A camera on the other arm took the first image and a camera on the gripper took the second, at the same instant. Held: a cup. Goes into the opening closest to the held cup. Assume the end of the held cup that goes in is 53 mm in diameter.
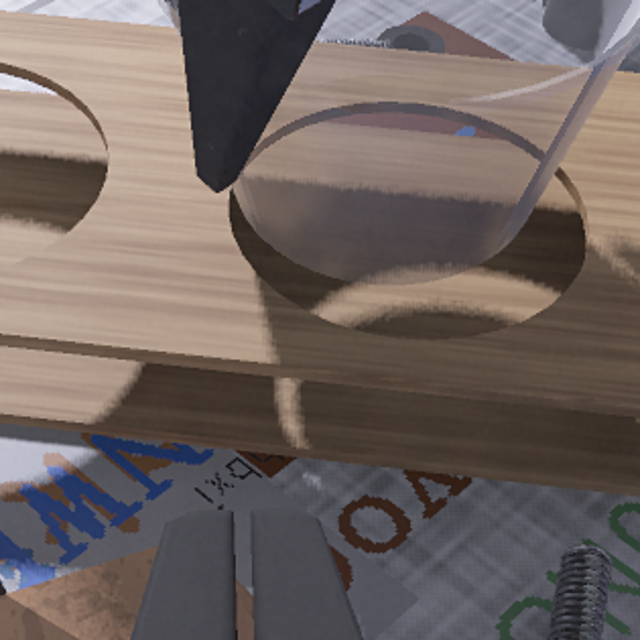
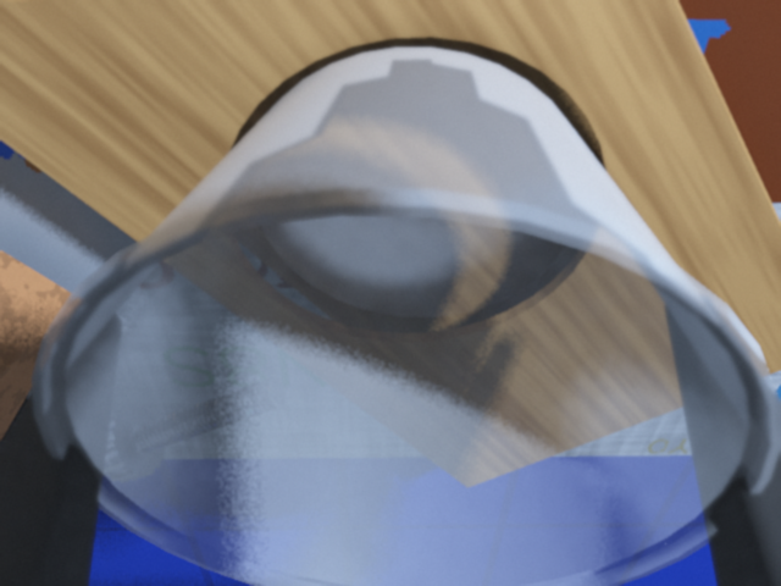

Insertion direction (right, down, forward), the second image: [-0.02, -0.71, 0.70]
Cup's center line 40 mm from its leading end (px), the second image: (401, 418)
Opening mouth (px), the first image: (408, 211)
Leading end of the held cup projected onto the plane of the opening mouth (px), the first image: (380, 194)
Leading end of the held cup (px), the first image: (383, 174)
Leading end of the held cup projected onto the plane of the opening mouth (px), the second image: (414, 187)
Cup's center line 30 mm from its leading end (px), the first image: (397, 31)
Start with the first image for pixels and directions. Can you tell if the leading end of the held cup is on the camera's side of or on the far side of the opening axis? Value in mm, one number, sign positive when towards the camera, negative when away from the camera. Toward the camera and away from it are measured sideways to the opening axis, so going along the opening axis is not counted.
-3.5
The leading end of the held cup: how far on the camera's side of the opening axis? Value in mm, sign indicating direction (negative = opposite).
-3.5
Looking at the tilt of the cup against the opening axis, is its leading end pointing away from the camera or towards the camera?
Away
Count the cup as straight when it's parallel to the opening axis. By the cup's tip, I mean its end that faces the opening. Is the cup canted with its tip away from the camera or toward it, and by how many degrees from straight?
Tip away from the camera, 4°
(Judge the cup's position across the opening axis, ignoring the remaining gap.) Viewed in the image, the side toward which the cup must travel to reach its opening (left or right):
Right
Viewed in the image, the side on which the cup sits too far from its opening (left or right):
Left
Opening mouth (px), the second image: (413, 218)
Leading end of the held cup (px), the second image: (415, 205)
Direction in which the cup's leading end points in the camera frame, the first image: [0.01, 0.56, 0.83]
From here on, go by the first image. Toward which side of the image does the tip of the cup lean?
Right
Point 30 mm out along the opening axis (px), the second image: (422, 355)
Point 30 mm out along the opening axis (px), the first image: (432, 64)
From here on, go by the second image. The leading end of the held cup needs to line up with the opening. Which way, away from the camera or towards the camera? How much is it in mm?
Away, 6.4 mm
